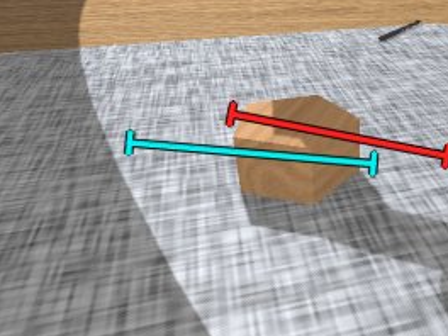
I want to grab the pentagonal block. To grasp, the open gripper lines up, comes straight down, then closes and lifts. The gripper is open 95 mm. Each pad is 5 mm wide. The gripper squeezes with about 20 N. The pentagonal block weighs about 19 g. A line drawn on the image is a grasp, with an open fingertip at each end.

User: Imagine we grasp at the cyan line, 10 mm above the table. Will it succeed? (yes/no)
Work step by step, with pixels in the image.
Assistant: Open fingertips: [129, 142] and [373, 163]
Way in: clear.
The fingers overlap it by 12 mm from their tips.
Width at the pads: 36 mm
Once gripped, the pads press on it about 20° from head-on.
Weight: about 19 g
Center of mass: [296, 145], 7 mm horizontally from the middle of where it's gripped
The pads can hold that.
Answer: yes
